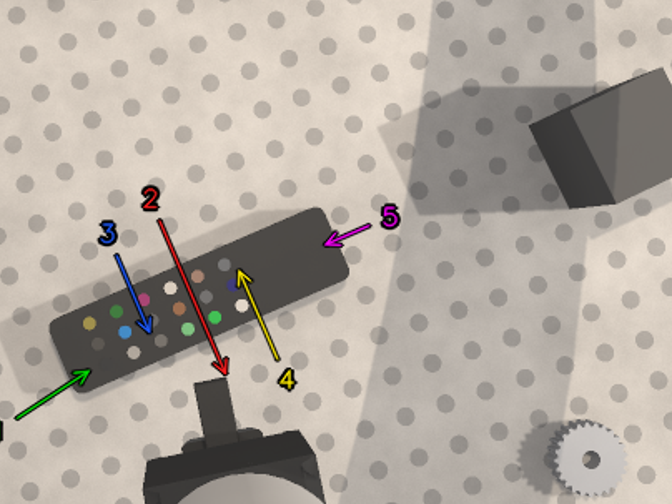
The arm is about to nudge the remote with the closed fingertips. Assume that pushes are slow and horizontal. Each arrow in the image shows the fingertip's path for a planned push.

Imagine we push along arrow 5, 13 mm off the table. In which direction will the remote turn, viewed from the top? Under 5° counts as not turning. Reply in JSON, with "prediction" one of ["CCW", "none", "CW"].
{"prediction": "none"}
